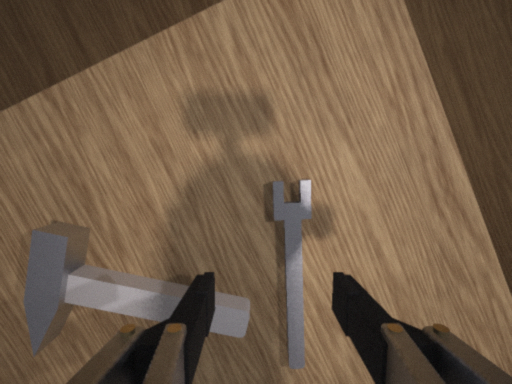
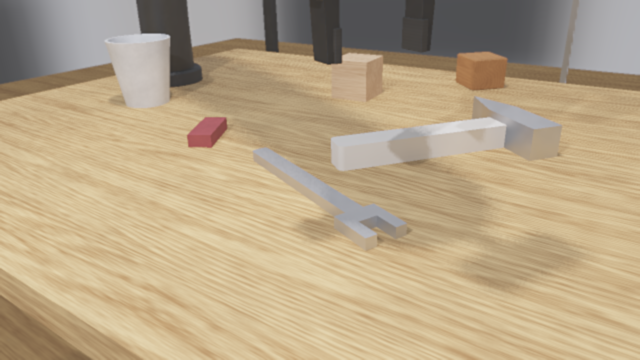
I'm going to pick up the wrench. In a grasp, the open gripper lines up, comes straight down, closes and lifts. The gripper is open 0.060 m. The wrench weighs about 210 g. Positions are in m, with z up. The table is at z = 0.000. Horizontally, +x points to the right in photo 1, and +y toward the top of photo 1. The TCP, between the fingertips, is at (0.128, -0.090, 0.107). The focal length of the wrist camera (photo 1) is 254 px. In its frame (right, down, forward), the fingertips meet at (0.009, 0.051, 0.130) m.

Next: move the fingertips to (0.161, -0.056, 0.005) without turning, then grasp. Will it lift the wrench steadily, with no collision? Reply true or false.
true

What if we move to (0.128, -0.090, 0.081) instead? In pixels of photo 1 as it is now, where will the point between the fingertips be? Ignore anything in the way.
(270, 269)

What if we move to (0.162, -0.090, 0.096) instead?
(333, 280)

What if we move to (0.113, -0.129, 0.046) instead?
(247, 298)

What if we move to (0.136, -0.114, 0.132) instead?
(296, 374)

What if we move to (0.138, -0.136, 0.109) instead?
(292, 375)

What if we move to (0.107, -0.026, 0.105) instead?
(231, 165)

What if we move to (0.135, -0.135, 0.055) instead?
(277, 313)

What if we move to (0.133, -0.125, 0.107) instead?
(282, 353)
